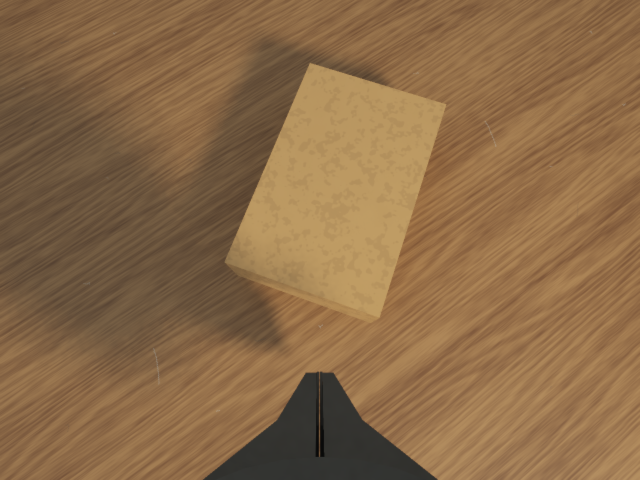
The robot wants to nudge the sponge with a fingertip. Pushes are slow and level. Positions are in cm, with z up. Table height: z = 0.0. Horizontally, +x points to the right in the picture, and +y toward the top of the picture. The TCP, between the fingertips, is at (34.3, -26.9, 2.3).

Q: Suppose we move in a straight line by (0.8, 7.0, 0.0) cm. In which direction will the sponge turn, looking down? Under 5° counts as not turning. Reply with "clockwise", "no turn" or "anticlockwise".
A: no turn

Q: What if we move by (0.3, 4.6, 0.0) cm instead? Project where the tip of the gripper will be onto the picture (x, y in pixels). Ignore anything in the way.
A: (327, 273)

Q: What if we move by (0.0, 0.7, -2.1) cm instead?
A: (319, 369)
